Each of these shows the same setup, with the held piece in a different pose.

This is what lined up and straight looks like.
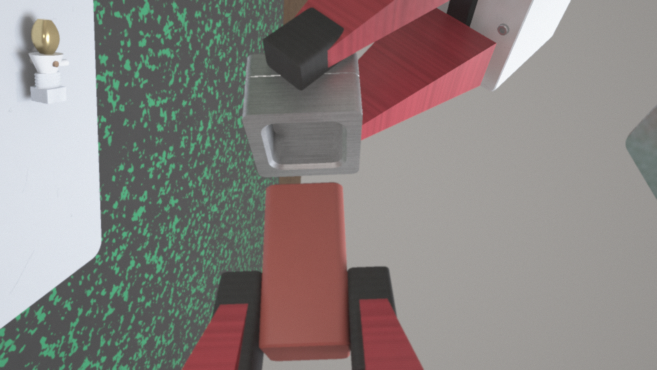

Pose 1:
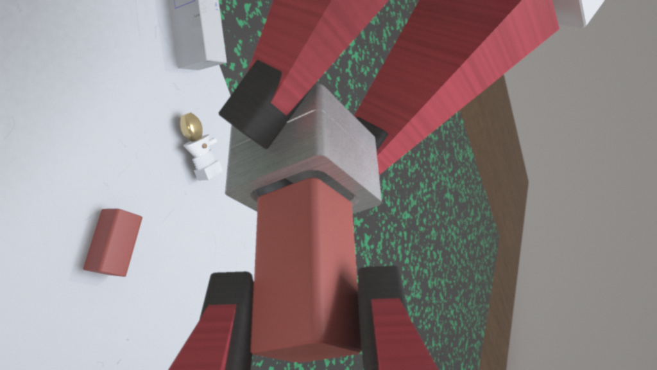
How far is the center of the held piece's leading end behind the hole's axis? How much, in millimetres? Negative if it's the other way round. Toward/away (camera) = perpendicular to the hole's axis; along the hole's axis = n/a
0.2
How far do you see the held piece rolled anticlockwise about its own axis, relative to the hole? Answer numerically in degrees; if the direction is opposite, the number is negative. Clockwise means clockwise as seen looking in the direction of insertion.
0
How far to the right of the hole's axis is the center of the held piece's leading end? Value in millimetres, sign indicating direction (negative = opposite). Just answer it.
0.0
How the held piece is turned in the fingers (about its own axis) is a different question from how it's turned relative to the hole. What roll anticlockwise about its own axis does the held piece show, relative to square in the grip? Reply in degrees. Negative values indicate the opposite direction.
32
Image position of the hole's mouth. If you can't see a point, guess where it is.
(305, 198)
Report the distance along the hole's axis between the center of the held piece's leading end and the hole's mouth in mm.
0.6 mm

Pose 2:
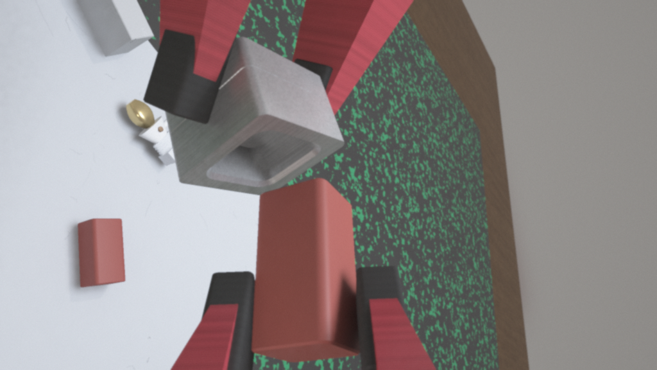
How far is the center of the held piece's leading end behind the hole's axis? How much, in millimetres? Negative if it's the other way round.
12.1
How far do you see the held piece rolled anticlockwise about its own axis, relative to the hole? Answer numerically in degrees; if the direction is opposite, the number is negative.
-14
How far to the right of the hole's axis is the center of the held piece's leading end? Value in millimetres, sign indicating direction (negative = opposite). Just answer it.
8.2
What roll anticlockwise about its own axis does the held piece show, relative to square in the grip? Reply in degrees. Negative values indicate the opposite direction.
24
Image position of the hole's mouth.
(265, 161)
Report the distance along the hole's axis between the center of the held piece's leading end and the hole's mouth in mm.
10.1 mm

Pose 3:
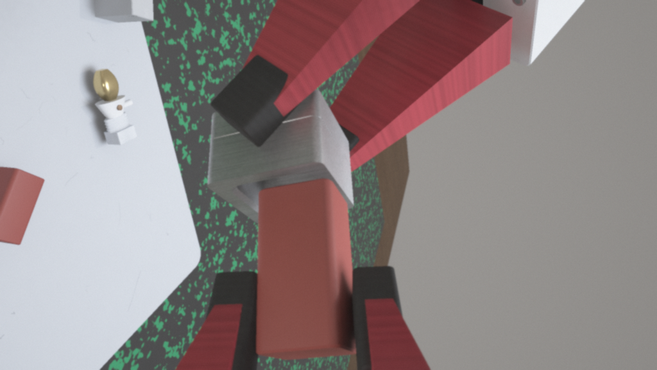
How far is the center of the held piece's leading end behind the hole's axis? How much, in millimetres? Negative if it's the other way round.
-4.4
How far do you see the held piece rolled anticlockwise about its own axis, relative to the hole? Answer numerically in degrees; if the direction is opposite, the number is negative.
-2
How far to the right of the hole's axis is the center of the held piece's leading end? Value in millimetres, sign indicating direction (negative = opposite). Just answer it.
5.7
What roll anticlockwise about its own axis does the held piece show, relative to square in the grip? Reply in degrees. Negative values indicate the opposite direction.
15
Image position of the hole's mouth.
(285, 197)
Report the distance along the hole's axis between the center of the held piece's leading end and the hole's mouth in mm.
2.3 mm
